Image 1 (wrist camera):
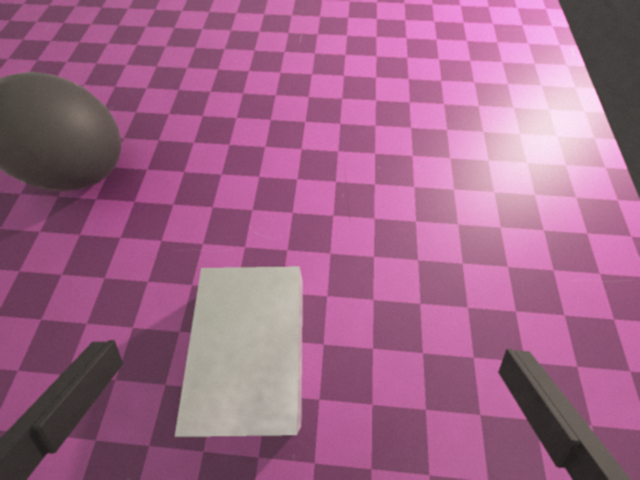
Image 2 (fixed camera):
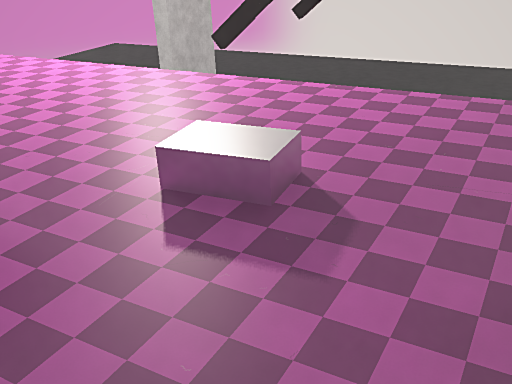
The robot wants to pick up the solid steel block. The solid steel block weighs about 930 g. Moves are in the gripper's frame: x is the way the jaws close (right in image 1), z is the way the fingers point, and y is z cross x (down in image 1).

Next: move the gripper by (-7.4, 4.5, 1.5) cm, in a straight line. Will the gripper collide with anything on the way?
No

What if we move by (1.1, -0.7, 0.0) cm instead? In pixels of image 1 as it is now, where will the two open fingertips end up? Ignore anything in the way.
(153, 333) and (550, 341)

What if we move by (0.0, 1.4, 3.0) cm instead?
(177, 319) and (451, 325)
